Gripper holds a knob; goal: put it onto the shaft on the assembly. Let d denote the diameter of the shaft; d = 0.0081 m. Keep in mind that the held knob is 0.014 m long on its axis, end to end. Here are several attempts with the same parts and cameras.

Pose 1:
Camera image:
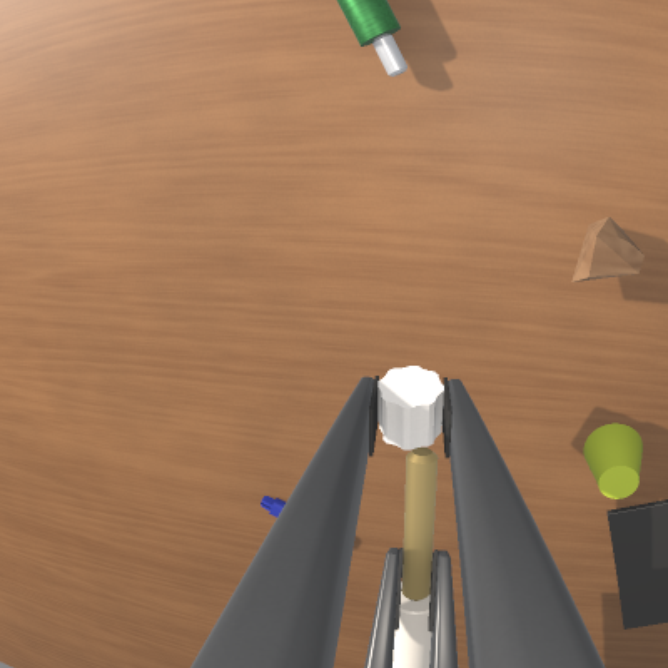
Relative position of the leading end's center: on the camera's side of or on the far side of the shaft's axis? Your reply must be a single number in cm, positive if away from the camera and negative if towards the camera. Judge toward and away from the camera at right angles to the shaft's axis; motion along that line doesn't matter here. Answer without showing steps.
+0.27
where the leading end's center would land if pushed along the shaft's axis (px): [409, 446]
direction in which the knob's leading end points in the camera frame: [0.03, 0.77, 0.63]
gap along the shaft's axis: 0.51 cm

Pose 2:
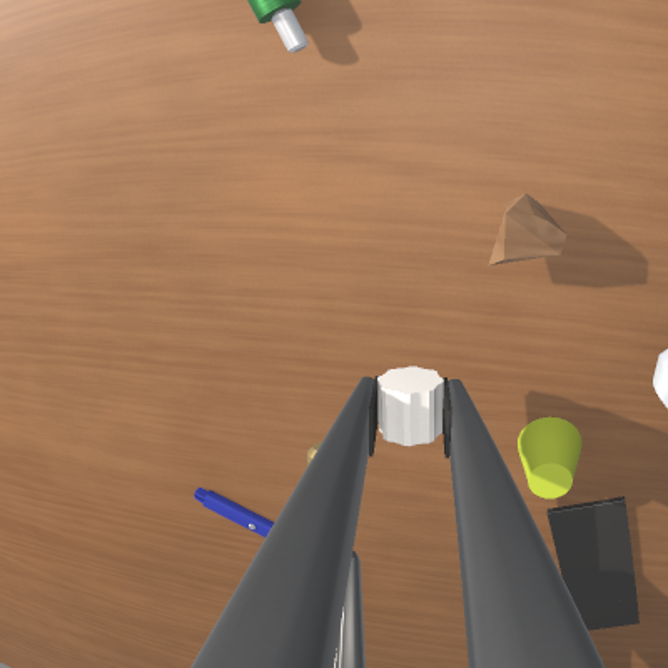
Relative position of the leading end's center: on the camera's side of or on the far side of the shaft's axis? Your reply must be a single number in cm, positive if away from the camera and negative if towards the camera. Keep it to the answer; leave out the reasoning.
+0.76
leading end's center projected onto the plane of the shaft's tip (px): [410, 433]
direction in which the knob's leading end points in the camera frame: [0.04, 0.91, 0.41]
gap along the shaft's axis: 0.07 cm

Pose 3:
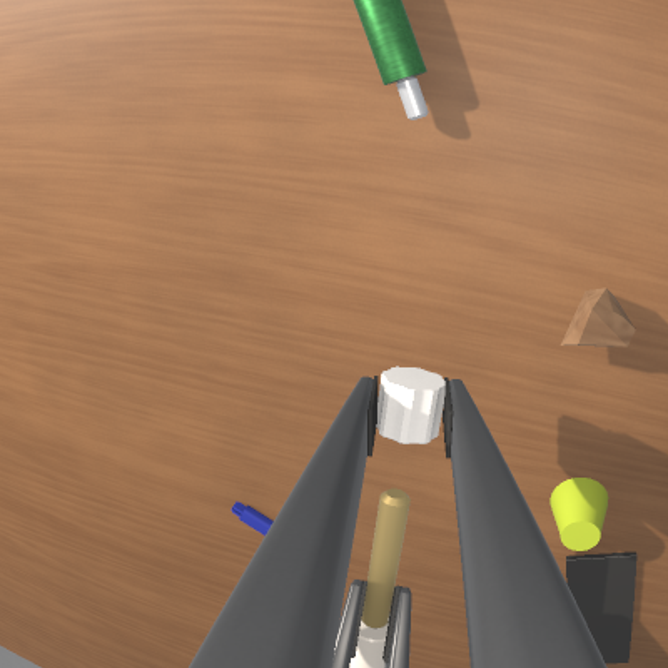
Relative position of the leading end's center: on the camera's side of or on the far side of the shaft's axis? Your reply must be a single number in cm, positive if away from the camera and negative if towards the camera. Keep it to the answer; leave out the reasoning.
+0.01
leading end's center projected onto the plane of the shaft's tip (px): [396, 493]
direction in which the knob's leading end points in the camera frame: [-0.13, 0.93, 0.35]
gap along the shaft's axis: 1.84 cm

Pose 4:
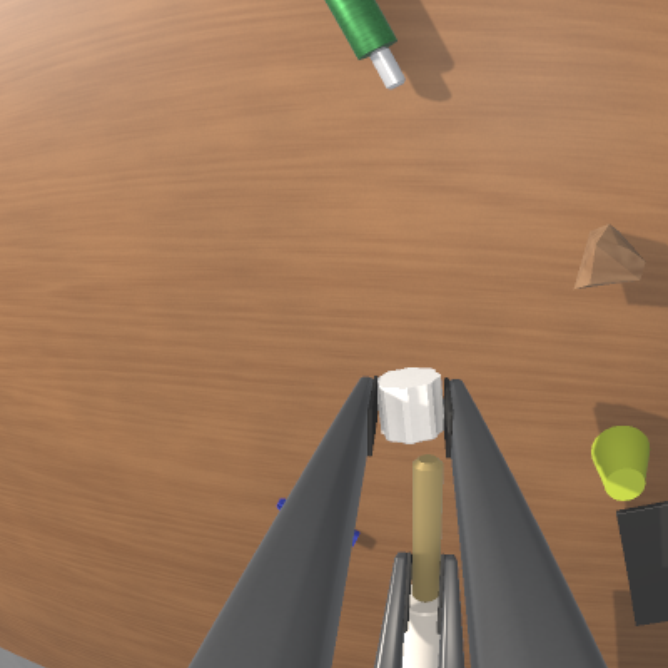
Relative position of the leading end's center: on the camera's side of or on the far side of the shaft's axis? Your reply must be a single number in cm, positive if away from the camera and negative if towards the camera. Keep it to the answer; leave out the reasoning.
-0.28
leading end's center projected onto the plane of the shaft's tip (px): [413, 463]
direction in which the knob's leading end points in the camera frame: [0.12, 0.94, 0.31]
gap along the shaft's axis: 0.92 cm

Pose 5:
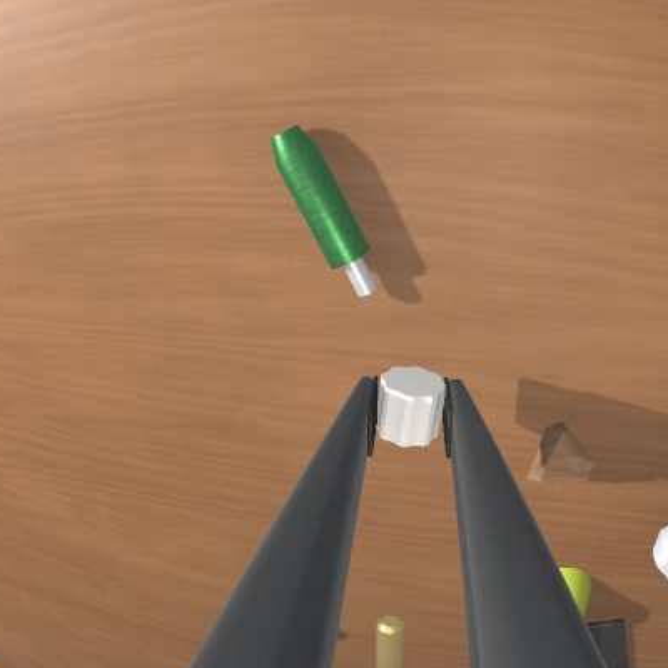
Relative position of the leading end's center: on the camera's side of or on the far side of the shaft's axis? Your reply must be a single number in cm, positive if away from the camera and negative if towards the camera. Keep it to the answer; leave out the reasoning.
+0.22
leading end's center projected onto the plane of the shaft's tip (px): [400, 616]
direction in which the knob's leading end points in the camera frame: [-0.11, 0.88, 0.47]
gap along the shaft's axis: 6.45 cm

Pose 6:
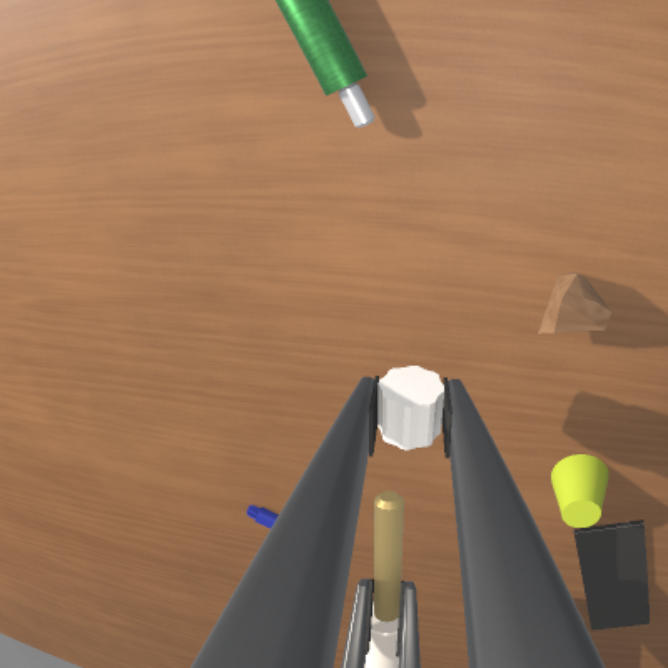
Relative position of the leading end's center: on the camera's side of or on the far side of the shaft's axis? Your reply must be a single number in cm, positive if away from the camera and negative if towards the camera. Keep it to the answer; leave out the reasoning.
+0.07
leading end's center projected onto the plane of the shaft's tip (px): [407, 495]
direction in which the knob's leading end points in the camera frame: [-0.01, 0.79, 0.62]
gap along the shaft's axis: 2.08 cm
